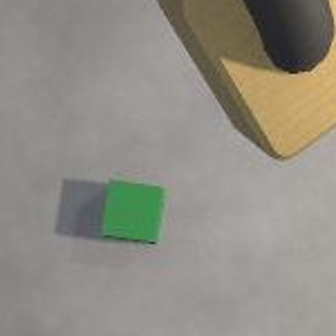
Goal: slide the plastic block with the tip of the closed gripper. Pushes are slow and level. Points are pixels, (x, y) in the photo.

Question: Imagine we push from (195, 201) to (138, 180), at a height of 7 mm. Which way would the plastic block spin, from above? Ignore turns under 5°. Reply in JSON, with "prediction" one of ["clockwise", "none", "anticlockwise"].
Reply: {"prediction": "anticlockwise"}
